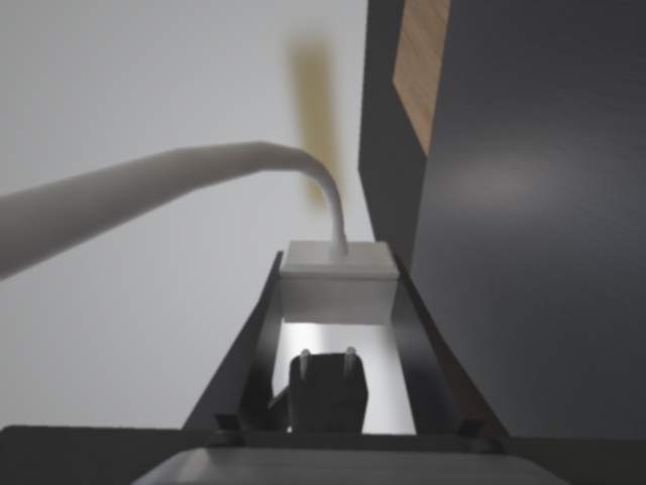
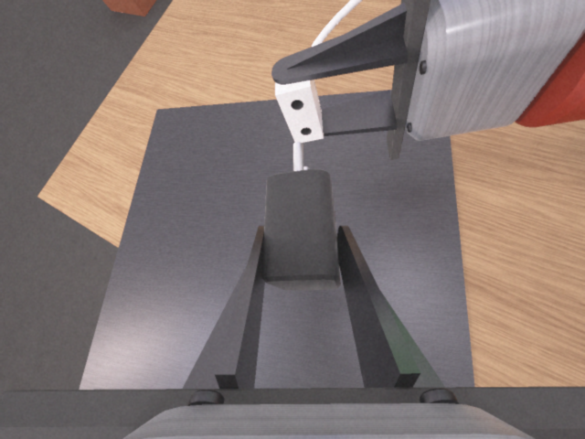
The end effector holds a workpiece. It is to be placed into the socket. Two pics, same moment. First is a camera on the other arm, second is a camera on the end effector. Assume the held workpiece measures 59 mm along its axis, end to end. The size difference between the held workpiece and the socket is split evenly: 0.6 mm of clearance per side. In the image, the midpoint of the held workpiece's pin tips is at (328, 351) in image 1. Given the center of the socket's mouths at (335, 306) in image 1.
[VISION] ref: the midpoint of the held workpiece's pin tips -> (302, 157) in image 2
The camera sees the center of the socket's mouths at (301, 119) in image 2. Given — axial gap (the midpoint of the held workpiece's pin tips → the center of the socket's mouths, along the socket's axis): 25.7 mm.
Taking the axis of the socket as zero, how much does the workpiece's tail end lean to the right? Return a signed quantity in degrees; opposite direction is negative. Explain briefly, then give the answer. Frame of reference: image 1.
Tip at (328, 351)
50 mm back along its center line: (326, 413)
If it were straight, that would be at (326, 413)
The difference has a component of 0.0 px to the left
At about 1.95 px/mm, that's 0.0 / 1.95 = 0.0 mm
Its tail end leans asin(0.0 / 50) = 0° that way
Final answer: 0
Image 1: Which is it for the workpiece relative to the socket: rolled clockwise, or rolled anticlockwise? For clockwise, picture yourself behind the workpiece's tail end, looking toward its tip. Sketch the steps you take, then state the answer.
Across its tip, its midline runs from (300, 352) to (355, 349)
Matched to the socket, that would run from (300, 350) to (356, 351)
So it's rolled about 4° clockwise
Final answer: Clockwise
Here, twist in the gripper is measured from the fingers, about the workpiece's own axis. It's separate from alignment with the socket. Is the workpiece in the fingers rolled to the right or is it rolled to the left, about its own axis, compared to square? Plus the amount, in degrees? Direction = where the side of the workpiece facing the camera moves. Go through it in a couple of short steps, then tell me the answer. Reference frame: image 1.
Across its tip, its midline runs from (300, 352) to (355, 349)
Square in the fingers, that would run from (300, 357) to (354, 344)
So it's rolled about 12° to the left
Final answer: 12° left
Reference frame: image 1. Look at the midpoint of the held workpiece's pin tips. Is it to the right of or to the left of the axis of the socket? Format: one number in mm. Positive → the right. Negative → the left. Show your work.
Tip at (328, 351), socket at (335, 306)
Gap along the axis ≈ 25.7 mm
Pushed straight in, it lands at (329, 306)
Its miss has a component of 5.7 px to the left
Scale that way ≈ 2.73 px/mm
Offset = 5.7 / 2.73 = 2.1 mm
Final answer: -2.1
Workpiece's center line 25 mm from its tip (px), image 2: (303, 205)
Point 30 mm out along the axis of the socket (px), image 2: (303, 167)
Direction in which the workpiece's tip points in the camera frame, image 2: [-0.01, -0.92, 0.40]
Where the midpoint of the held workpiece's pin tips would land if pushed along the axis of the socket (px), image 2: (301, 116)
